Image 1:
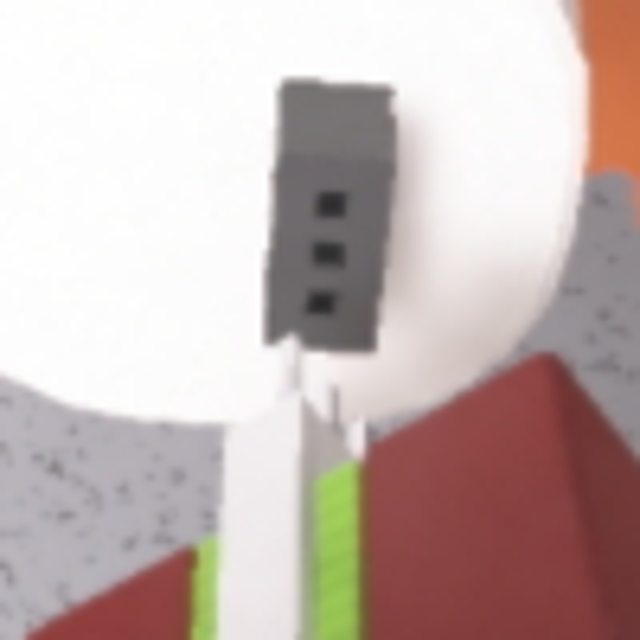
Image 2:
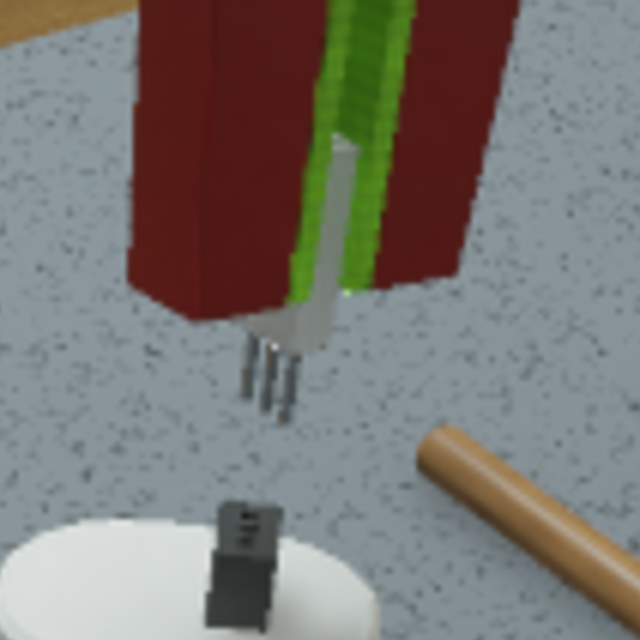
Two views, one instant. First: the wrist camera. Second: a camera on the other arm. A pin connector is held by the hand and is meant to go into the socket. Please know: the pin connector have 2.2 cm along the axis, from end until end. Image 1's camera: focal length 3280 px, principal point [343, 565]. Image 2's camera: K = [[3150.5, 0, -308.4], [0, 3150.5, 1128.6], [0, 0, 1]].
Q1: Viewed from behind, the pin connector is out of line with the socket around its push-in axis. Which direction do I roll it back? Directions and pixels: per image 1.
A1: Clockwise
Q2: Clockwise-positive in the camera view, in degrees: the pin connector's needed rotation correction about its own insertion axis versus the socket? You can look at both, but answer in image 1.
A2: 39°
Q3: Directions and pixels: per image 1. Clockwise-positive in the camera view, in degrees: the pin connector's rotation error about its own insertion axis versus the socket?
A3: -39°
